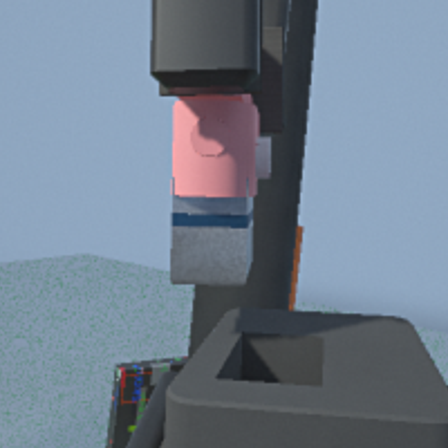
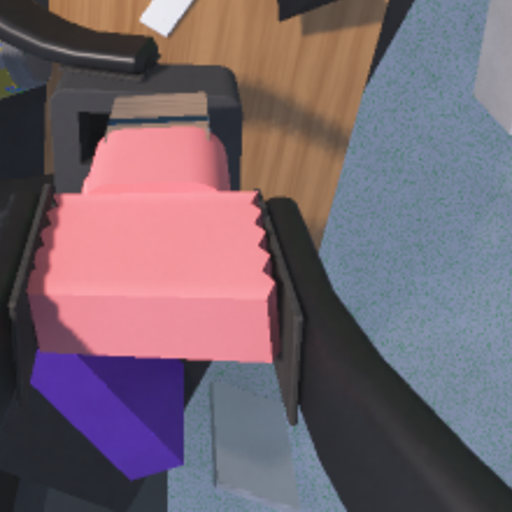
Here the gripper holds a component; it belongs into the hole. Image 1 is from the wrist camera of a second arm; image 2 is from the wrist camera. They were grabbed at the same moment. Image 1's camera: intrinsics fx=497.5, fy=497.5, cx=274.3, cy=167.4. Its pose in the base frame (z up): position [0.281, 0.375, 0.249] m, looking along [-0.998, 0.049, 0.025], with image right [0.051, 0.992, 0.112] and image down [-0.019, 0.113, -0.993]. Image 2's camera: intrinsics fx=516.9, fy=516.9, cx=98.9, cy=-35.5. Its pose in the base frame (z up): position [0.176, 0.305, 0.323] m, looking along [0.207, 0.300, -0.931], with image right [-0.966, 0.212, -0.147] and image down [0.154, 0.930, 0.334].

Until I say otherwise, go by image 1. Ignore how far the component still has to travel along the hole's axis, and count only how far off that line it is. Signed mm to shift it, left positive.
-10.6 mm
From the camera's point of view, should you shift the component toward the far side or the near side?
The near side
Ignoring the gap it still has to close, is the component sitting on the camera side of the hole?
No
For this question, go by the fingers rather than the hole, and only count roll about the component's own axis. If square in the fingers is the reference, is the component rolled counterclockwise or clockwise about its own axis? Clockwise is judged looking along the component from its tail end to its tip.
counterclockwise
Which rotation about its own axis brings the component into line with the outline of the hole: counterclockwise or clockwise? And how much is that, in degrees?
clockwise, 6°
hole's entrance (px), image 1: (276, 355)
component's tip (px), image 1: (214, 274)
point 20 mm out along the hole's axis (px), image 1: (279, 226)
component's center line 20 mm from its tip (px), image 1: (218, 162)
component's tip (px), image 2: (163, 119)
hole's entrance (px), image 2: (122, 141)
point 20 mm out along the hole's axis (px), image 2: (110, 198)
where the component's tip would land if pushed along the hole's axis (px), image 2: (165, 95)
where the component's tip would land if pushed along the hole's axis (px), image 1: (213, 330)
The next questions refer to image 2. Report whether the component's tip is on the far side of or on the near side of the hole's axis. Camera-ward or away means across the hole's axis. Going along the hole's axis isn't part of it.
near side
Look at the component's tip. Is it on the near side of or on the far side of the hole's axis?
near side
